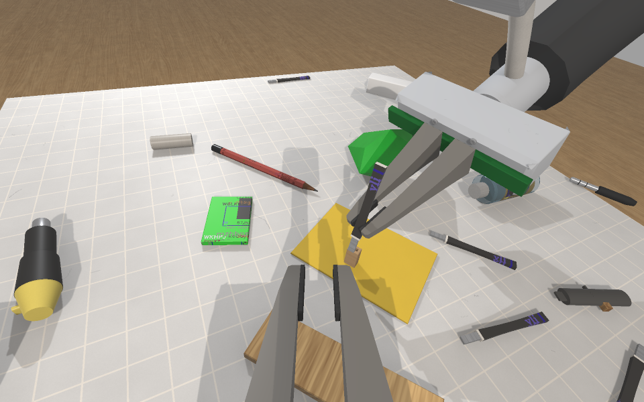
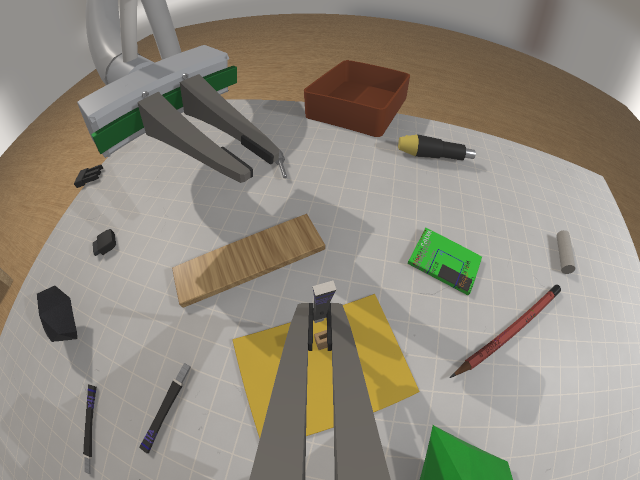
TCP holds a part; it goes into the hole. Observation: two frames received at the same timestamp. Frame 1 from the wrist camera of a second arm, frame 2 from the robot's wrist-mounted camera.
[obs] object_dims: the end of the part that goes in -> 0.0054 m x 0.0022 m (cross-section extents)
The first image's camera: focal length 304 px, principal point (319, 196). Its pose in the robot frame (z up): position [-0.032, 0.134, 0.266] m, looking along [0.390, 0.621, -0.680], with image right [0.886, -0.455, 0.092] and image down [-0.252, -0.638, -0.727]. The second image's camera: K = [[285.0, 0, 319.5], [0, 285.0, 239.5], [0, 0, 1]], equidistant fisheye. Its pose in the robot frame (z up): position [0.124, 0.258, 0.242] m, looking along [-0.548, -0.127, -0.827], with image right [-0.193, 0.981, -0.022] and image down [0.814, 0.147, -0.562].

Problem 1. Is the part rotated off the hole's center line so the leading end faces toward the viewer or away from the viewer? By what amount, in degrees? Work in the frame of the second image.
away, 10°

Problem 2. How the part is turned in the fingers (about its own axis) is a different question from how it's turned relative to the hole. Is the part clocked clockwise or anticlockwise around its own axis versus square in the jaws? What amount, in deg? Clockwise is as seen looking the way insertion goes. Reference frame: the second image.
Unclear from this view: probably between 5° clockwise and 23° anticlockwise. I'd look again from closer, or from another side.

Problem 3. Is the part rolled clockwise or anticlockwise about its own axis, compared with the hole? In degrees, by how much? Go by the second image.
Hard to tell from this view: probably between 26° clockwise and 2° anticlockwise. A closer look or another angle would help.

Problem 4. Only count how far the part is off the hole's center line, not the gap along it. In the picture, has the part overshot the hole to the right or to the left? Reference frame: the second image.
It has overshot to the left.

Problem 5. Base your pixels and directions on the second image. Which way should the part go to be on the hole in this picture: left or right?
right

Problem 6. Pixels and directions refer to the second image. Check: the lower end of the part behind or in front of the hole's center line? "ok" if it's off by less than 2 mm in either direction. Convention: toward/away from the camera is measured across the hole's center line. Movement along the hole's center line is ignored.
behind

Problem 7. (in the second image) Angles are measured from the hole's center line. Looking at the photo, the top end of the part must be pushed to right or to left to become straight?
left

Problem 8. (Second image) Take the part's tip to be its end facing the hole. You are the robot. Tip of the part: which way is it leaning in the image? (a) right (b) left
b

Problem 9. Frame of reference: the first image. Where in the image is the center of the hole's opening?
(354, 248)

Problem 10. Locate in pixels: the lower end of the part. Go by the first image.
(351, 250)

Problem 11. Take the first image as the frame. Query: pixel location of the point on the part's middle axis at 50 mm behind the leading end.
(369, 199)

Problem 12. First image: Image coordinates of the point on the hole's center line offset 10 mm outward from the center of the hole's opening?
(356, 241)

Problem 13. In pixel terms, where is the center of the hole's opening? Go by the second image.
(323, 336)

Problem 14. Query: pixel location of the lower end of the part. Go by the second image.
(318, 320)

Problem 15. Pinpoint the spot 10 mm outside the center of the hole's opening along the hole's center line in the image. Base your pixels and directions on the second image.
(323, 332)

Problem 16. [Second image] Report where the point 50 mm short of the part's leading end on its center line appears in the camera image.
(321, 304)

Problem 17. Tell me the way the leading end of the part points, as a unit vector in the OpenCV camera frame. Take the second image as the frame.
[-0.03, 0.41, 0.91]

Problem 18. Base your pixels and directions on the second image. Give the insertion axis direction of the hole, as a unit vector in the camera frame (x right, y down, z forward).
[0.02, 0.56, 0.83]

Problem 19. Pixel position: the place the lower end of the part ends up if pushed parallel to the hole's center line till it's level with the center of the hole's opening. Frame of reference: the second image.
(318, 323)

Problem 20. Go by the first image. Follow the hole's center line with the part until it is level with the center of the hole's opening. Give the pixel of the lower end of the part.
(349, 255)

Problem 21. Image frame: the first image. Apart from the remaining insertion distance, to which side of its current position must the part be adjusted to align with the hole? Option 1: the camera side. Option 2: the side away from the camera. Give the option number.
2

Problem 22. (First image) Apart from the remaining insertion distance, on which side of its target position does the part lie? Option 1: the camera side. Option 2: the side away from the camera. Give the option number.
1
